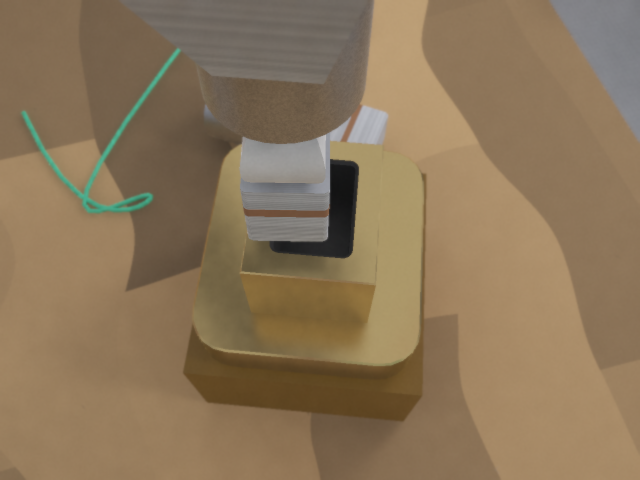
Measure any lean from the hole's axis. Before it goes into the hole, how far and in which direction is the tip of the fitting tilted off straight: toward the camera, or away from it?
5° toward the camera
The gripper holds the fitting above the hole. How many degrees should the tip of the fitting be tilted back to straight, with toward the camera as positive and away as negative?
-5°
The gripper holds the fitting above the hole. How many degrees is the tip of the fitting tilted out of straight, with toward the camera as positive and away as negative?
+5°
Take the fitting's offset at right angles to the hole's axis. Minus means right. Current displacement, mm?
7 mm
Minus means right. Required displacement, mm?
-7 mm
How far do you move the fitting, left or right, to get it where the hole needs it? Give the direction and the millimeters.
7 mm right
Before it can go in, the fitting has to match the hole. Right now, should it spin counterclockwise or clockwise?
clockwise
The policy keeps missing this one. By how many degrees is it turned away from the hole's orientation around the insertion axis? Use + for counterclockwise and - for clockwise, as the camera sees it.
5°
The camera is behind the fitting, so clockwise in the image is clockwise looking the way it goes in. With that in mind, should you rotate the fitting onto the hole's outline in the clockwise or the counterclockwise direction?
Rotate it in the clockwise direction.
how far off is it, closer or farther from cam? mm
closer, 2 mm
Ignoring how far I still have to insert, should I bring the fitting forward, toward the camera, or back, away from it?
I should bring it back.
